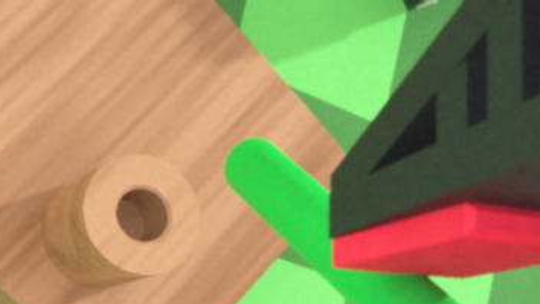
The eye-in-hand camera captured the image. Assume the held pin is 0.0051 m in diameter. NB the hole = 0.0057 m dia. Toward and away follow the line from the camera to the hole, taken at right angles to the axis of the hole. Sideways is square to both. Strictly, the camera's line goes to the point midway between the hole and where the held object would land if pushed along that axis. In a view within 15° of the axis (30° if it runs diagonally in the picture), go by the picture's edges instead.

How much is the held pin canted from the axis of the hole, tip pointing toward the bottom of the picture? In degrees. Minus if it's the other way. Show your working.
Tip at x=253, y=167
20 mm back along its center line: x=356, y=261
If it were straight, that would be at x=369, y=119
The difference has a component of 126.7 px toward the bottom of the picture
At about 14.16 px/mm, that's 126.7 / 14.16 = 8.9 mm
Its tail end leans asin(8.9 / 20) = 26° that way, so its tip points toward the top of the picture
Answer: -26
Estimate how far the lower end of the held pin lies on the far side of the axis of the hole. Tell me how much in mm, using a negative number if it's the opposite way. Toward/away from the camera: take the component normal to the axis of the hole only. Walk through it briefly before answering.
Tip at x=253, y=167, hole at x=143, y=214
Gap along the axis ≈ 34.7 mm
Pushed straight in, it lands at x=117, y=222
Its miss has a component of 26.6 px to the near side
Scale that way ≈ 8.91 px/mm
Offset = 26.6 / 8.91 = 3.0 mm
Answer: -3.0
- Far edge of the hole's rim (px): x=166, y=205
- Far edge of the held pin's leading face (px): x=281, y=159
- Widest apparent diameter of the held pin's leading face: 61 px
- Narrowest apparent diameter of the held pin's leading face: 55 px
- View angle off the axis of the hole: 21°
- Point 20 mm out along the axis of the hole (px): x=216, y=185
